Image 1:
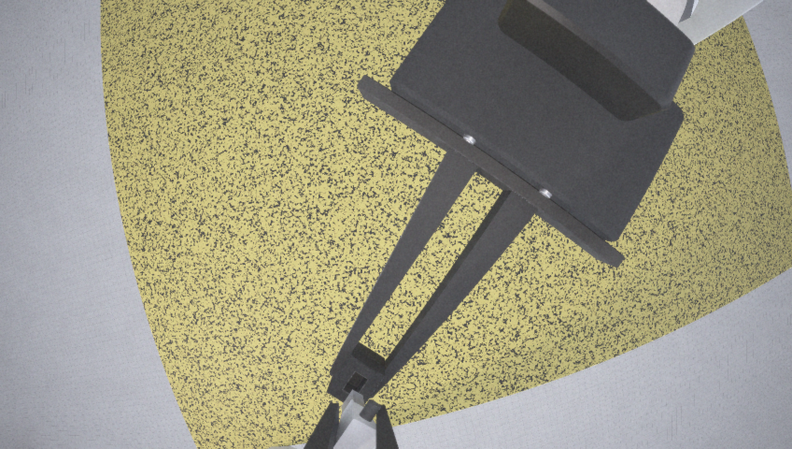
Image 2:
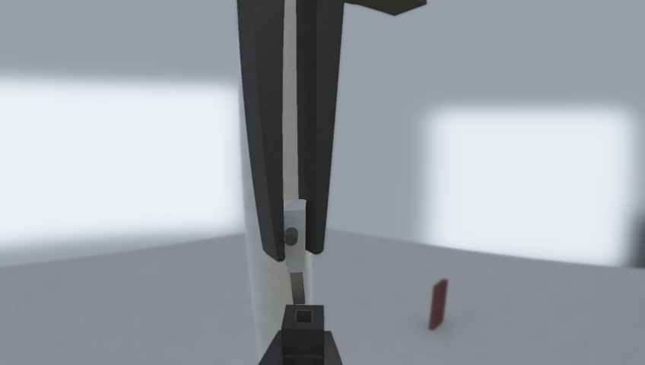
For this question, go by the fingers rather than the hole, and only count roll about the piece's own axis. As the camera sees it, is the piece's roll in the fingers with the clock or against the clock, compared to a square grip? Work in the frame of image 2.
with the clock

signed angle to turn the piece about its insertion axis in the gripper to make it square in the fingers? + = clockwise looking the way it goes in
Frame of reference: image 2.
-31°

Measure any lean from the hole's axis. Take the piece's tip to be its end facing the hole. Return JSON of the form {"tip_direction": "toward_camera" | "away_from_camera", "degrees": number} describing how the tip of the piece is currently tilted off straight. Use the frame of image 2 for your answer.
{"tip_direction": "away_from_camera", "degrees": 5}

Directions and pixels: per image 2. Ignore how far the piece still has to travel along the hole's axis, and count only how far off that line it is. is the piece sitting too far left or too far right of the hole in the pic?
too far left

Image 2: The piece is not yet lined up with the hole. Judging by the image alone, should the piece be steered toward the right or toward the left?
Toward the right

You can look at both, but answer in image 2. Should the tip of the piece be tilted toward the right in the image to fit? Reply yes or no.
no

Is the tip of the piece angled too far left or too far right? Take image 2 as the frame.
Too far right

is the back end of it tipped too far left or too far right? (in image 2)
left

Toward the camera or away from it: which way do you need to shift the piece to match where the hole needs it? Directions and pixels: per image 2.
Toward
